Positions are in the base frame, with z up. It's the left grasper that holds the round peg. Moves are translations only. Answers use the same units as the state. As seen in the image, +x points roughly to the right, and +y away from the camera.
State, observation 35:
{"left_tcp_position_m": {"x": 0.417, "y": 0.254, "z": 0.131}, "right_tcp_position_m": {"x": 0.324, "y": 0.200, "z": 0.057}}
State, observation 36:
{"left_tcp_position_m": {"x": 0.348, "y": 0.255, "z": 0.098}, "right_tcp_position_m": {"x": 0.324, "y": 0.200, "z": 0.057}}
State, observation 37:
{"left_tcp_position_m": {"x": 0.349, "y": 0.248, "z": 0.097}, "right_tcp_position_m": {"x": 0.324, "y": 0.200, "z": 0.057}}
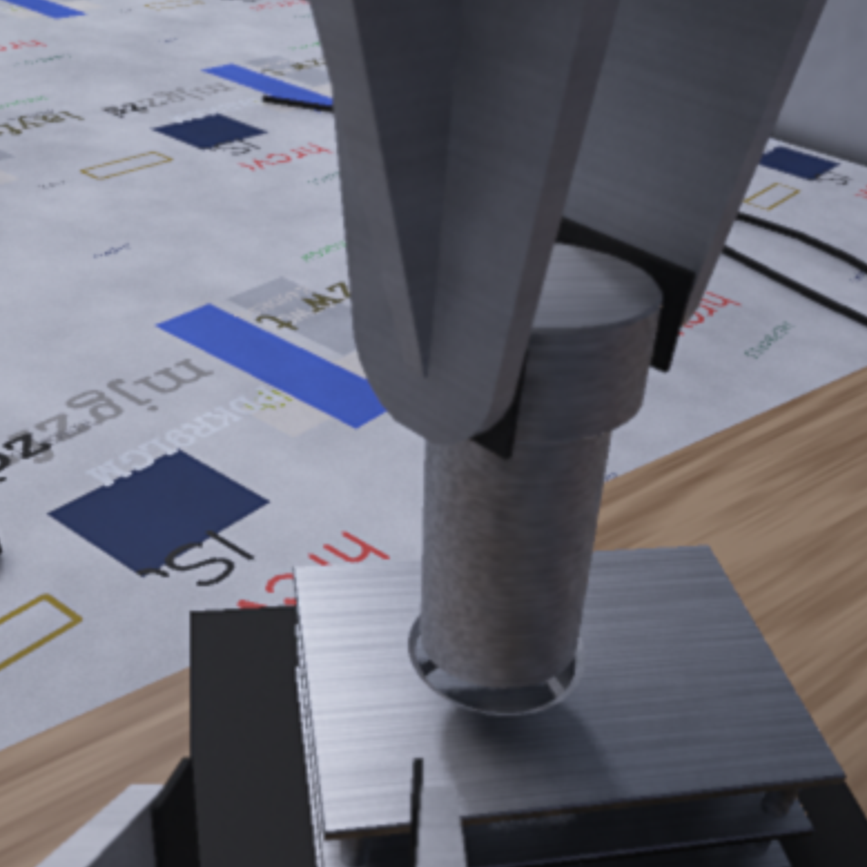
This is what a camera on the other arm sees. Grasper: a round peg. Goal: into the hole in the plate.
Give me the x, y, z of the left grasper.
{"x": 0.349, "y": 0.248, "z": 0.097}

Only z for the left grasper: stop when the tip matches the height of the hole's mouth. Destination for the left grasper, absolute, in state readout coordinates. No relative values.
{"x": 0.349, "y": 0.248, "z": 0.084}
